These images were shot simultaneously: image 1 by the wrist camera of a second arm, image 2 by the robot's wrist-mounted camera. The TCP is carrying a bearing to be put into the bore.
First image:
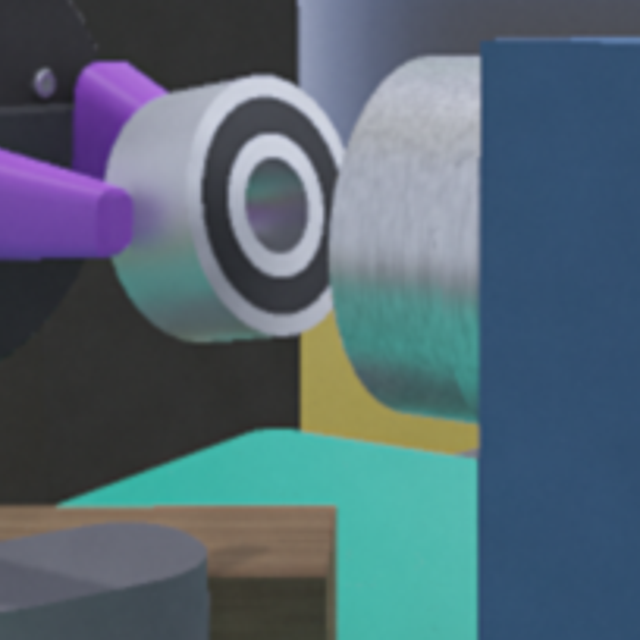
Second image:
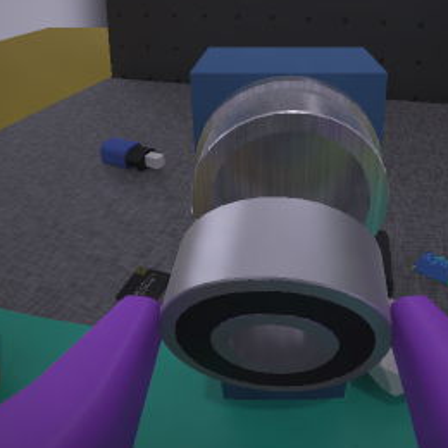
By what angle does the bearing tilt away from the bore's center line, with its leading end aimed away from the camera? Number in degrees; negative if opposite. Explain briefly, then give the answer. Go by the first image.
Leading end at (277, 205)
10 mm back along its center line: (228, 212)
If it were straight, that would be at (224, 201)
The difference has a component of 3.4 px away from the camera
At about 4.0 px/mm, that's 3.4 / 4.0 = 0.8 mm
Its rear end leans asin(0.8 / 10) = 5° that way, so its leading end points toward the camera
=> -5

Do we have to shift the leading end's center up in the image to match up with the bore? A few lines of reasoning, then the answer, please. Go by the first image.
Leading end at (277, 205), bore at (427, 235)
Gap along the axis ≈ 27.9 mm
Pushed straight in, it lands at (438, 217)
Its miss has a component of 18.8 px up in the image
Scale that way ≈ 7.09 px/mm
Offset = 18.8 / 7.09 = 2.7 mm
=> no

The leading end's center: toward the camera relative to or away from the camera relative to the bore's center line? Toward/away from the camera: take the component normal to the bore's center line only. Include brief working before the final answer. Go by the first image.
The first image: leading end at (277, 205), bore at (427, 235)
The second image: leading end at (279, 272), bore at (290, 205)
Let g be the gap along the axis, d the offset away from the first image's camera, and s the offset downward in the first image
s ≈ -2.6 mm
In the first image it looks 22.8 mm out along the axis: 0.86 g - 0.5 d = 22.8
In the second image it looks -2.8 mm across the axis (right is positive): -1.0 d + 0.09 s = -2.8
Solving: g = 28.0 mm, d = 2.6 mm
=> away

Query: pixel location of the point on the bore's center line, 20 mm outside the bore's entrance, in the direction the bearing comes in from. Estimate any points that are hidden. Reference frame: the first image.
(309, 225)

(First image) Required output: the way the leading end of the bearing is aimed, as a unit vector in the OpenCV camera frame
[0.82, -0.11, -0.56]

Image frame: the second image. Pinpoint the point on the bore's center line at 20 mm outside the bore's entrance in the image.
(293, 255)

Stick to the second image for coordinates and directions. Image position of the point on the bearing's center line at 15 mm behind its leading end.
(274, 338)

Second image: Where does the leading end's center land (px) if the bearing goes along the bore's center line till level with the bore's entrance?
(278, 197)
